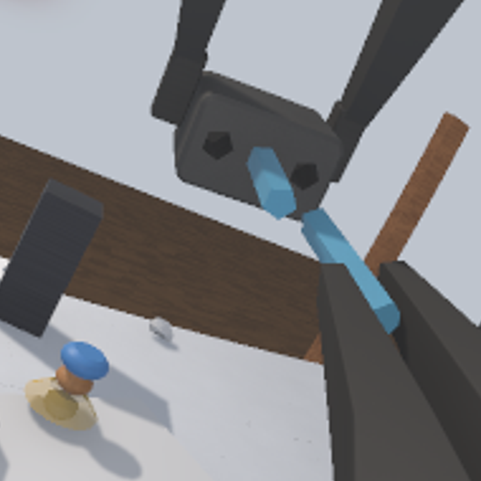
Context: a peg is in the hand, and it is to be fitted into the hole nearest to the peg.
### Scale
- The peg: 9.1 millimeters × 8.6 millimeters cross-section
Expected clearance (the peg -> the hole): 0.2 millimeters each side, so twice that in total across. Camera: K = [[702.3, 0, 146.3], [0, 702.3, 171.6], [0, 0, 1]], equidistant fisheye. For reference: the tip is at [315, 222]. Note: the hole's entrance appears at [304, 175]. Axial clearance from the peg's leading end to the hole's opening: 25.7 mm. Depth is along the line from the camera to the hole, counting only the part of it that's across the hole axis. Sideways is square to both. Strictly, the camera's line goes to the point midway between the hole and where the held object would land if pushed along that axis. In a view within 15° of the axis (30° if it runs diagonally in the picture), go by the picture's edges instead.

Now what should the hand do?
Tilt the peg's back end 5 degrees to the left and 4 degrees nearer to the camera, pivoting on its tip. Twist it 20 degrees clockwise, as seen from its back end. Move the peg 0.004 m to the right and 0.003 m nearer to the camera. Then slide it straight in.
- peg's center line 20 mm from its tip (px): [339, 256]
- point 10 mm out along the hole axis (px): [311, 187]
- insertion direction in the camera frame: [0.01, -0.35, 0.94]
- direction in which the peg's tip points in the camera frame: [-0.09, -0.36, 0.93]
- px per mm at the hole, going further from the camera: 3.0
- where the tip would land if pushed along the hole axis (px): [298, 187]
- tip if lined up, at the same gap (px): [323, 209]
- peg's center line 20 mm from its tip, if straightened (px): [331, 256]
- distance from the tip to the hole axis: 0.004 m
